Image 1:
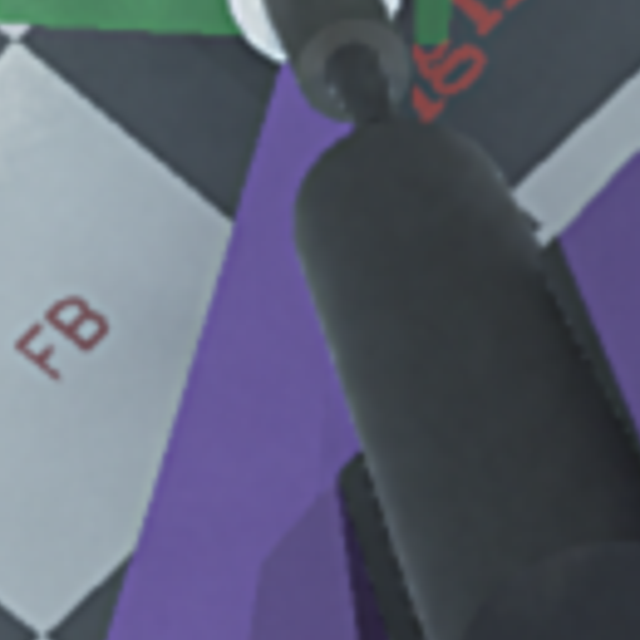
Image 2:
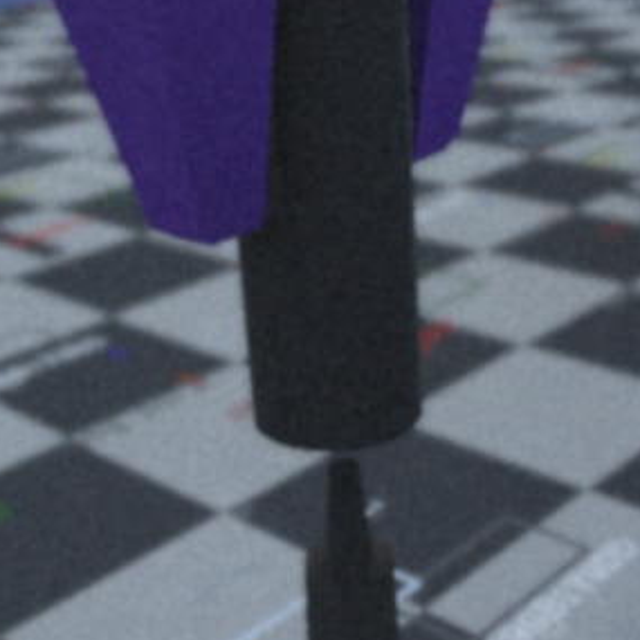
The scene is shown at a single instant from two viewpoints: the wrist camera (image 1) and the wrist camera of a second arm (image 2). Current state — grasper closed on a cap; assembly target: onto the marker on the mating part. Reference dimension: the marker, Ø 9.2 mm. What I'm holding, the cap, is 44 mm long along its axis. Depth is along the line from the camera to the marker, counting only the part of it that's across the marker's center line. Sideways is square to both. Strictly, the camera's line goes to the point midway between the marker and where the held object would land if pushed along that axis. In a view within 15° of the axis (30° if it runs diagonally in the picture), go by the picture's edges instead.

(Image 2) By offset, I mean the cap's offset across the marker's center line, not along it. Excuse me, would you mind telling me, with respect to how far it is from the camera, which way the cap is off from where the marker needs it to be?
Too near the camera
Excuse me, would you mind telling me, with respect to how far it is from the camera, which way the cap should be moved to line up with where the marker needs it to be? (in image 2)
Farther from the camera
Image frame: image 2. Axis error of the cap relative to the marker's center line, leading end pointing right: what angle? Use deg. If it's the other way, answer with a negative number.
1
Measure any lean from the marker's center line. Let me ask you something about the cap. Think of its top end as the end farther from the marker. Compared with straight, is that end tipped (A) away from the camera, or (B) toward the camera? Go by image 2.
A
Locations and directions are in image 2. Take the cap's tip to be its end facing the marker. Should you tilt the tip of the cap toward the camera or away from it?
away
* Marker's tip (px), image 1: (383, 136)
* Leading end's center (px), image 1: (400, 219)
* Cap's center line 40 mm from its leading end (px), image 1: (583, 623)
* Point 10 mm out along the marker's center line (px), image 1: (418, 210)
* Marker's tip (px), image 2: (344, 465)
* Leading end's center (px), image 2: (338, 416)
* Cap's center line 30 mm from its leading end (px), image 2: (314, 55)
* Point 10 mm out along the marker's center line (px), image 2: (338, 362)
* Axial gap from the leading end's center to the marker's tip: 6.2 mm
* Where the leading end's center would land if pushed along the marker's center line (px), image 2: (342, 480)
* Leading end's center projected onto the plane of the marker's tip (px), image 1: (380, 172)
